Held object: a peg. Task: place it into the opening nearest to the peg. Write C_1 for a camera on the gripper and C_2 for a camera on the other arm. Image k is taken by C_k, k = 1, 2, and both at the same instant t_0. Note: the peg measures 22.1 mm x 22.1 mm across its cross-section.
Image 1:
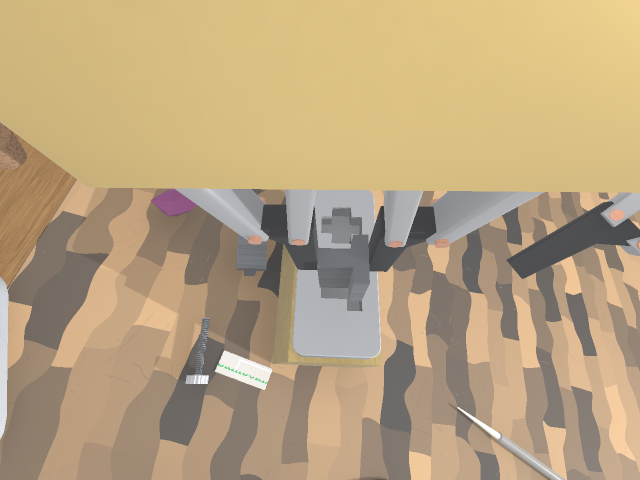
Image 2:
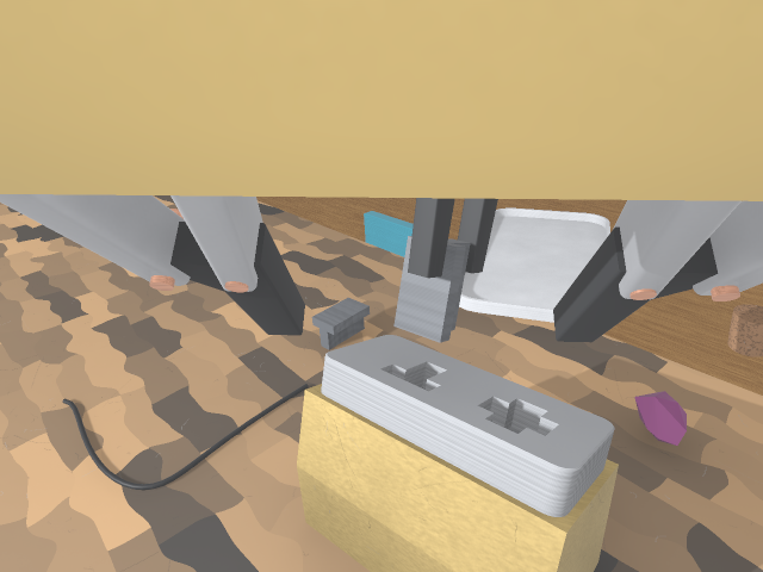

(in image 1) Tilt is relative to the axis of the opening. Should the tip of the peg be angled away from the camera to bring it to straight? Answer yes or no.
no
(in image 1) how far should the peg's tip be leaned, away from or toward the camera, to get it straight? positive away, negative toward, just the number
-2°
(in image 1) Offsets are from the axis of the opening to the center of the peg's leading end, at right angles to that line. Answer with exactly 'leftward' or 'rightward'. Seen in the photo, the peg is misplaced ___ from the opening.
leftward
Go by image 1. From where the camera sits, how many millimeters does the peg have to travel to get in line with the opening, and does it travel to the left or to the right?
2.1 mm, to the right
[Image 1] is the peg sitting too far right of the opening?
no
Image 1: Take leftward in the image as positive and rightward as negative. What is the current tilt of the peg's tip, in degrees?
-2°
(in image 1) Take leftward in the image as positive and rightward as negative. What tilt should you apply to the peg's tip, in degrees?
2°
